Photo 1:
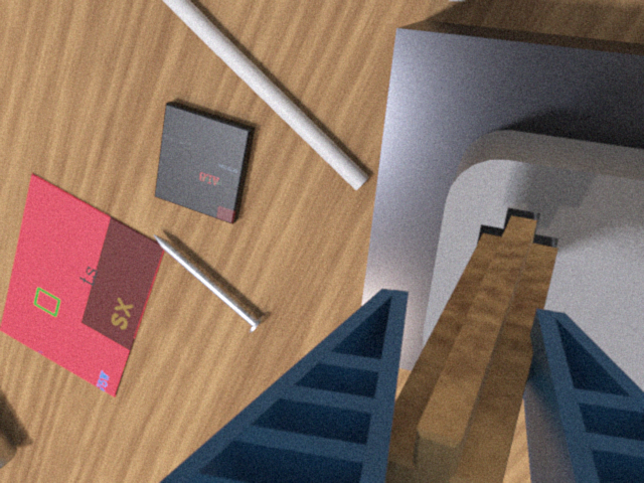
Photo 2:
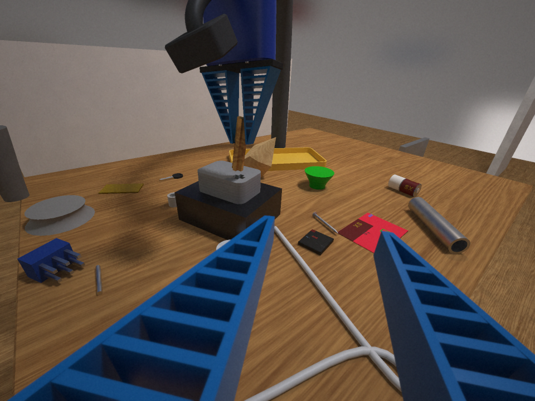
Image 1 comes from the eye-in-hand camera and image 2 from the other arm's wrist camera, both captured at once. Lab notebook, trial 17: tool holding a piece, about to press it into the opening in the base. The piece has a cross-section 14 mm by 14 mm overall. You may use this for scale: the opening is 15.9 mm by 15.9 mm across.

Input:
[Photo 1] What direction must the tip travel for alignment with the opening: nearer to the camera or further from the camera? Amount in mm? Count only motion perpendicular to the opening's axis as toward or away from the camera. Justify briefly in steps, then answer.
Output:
Photo 1: tip at (518, 250), opening at (516, 245)
Photo 2: tip at (237, 169), opening at (239, 176)
Let g be the gap along the axis, d the offset away from photo 1's camera, and s the offset to the right in photo 1
s ≈ 0.5 mm
In photo 1 it looks 0.9 mm out along the axis: 0.36 g + 0.93 d = 0.9
In photo 2 it looks 9.2 mm out along the axis: 0.92 g + 0.36 d + 0.18 s = 9.2
Solving: g = 11.2 mm, d = -3.4 mm
Answer: 3.4 mm further
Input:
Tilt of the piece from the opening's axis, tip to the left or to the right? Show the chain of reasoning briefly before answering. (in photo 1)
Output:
Tip at (518, 250)
50 mm back along its center line: (460, 405)
If it were straight, that would be at (513, 401)
The difference has a component of 53.4 px to the left
At about 8.32 px/mm, that's 53.4 / 8.32 = 6.4 mm
Its back end leans asin(6.4 / 50) = 7° that way, so its tip points to the right
Answer: Right
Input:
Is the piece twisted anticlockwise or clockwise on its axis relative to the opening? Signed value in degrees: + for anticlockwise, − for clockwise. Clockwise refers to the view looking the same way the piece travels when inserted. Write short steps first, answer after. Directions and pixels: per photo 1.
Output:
Across its tip, its midline runs from (484, 243) to (553, 257)
Matched to the opening, that would run from (484, 242) to (552, 258)
So it's rolled about 2° anticlockwise
Answer: 2
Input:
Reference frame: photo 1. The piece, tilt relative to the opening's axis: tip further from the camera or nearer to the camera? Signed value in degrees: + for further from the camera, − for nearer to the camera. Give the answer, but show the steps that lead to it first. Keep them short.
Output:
Tip at (518, 250)
50 mm back along its center line: (460, 405)
If it were straight, that would be at (513, 401)
The difference has a component of 12.4 px further from the camera
At about 6.76 px/mm, that's 12.4 / 6.76 = 1.8 mm
Its back end leans asin(1.8 / 50) = 2° that way, so its tip points nearer to the camera
Answer: -2
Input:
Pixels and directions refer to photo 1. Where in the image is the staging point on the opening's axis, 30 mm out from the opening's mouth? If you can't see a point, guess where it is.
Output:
(513, 310)
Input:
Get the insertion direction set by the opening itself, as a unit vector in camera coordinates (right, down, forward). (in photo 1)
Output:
[0.29, -0.36, 0.89]
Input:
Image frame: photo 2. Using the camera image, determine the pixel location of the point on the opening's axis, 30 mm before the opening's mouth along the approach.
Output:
(238, 154)
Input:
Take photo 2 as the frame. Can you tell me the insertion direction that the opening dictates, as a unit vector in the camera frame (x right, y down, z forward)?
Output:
[-0.04, 0.88, 0.48]
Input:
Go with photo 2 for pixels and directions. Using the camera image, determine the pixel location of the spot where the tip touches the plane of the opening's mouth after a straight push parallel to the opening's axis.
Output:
(237, 177)
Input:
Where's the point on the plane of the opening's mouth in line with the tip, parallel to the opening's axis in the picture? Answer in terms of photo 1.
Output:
(518, 230)
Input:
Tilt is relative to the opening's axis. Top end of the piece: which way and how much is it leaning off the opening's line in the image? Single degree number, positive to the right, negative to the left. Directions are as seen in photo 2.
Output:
8°
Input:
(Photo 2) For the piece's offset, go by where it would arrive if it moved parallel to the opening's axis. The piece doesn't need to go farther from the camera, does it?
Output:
Yes, it does.
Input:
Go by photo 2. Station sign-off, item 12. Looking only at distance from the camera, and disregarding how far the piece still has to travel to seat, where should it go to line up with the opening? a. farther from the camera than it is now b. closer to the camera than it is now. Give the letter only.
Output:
a
